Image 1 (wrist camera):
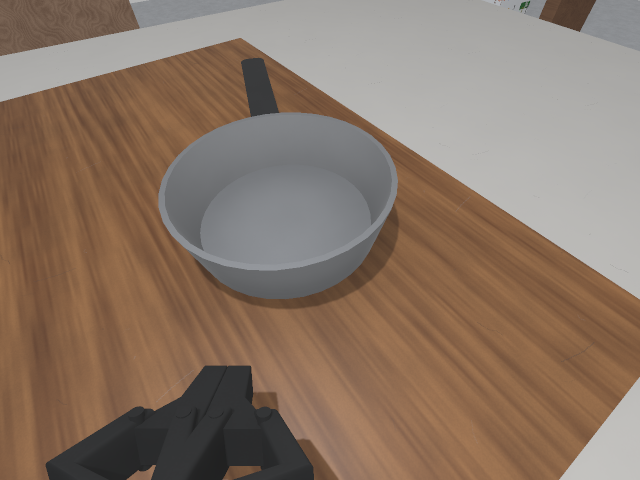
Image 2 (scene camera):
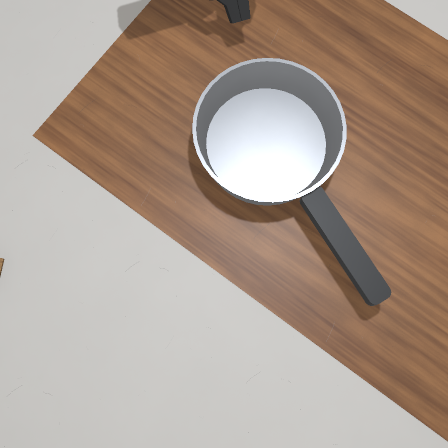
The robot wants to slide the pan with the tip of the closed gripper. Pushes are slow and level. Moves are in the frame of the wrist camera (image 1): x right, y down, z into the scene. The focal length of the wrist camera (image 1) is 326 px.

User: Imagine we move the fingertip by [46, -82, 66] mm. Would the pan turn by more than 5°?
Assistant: Yes
